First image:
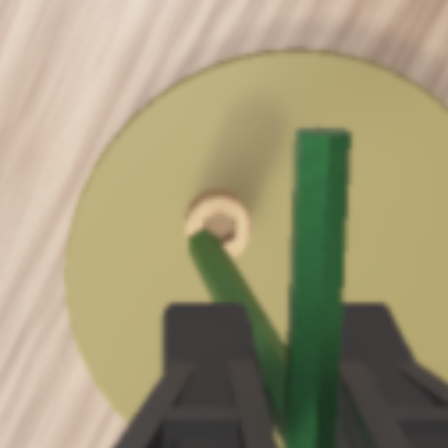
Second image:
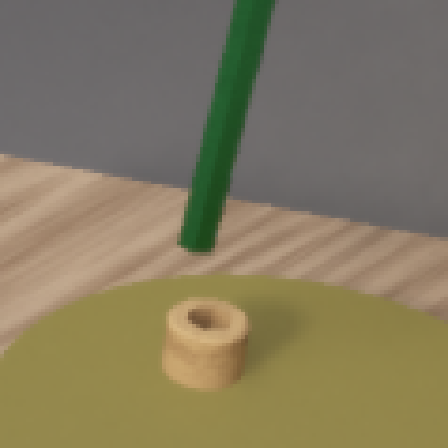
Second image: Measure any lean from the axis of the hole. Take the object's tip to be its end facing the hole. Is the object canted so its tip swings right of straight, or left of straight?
Left

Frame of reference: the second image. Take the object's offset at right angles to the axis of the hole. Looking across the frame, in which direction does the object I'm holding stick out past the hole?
To the left.

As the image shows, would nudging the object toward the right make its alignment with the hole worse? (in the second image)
No

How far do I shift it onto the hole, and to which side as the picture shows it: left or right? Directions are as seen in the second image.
2.6 mm to the right
